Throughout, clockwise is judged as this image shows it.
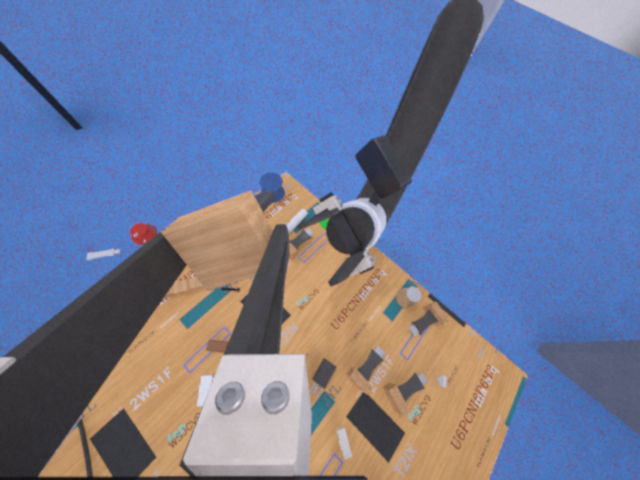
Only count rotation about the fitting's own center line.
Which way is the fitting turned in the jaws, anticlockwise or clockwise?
anticlockwise
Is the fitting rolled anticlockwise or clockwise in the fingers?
anticlockwise
